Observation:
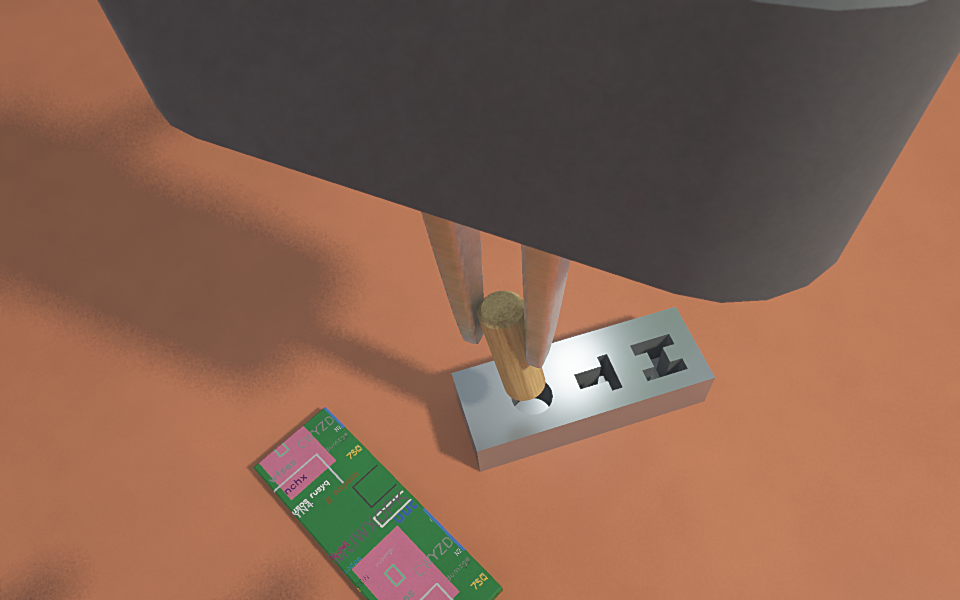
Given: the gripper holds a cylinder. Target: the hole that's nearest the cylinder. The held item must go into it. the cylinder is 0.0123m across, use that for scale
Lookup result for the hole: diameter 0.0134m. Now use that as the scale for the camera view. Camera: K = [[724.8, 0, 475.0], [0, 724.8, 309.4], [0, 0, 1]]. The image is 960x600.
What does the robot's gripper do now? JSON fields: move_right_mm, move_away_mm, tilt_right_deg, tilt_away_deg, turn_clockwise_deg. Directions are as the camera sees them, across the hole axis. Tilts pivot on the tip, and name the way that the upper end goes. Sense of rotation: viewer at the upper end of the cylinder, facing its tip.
{"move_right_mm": 2.0, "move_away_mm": 6.2, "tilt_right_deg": 9, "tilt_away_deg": -4, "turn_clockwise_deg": 0}
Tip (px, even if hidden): (525, 384)
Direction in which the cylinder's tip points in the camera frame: [0.22, 0.59, 0.77]
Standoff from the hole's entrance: 19.4 mm
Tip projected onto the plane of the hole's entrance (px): (525, 413)
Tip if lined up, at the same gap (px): (532, 366)
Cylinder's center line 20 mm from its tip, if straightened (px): (525, 350)
